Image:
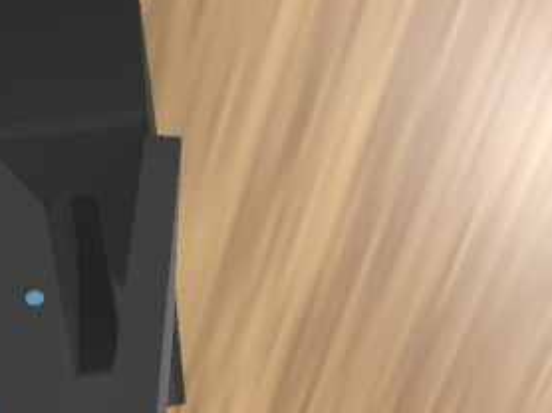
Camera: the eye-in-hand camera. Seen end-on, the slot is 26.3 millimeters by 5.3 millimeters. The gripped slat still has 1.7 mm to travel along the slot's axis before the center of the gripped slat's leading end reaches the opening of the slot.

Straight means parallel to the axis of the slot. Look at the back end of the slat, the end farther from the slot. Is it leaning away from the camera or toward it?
Toward it
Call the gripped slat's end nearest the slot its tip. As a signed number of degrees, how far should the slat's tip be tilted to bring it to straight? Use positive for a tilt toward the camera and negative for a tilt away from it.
+7°
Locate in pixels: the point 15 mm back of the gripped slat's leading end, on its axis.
(149, 333)
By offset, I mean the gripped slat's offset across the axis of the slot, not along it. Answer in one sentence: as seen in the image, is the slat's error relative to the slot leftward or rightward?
Its error is rightward.
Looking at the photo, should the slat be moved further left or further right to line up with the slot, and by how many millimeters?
Further left, 8.2 mm
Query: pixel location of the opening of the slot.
(87, 289)
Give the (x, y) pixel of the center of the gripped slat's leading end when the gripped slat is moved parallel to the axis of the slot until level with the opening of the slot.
(159, 222)
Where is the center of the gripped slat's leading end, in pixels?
(160, 233)
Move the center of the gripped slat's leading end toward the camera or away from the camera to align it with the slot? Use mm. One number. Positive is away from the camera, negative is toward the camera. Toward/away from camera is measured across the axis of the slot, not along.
9.3
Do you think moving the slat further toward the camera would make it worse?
Yes
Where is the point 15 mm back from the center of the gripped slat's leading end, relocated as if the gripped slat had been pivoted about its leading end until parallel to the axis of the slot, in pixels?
(169, 346)
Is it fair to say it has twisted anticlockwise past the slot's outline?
No
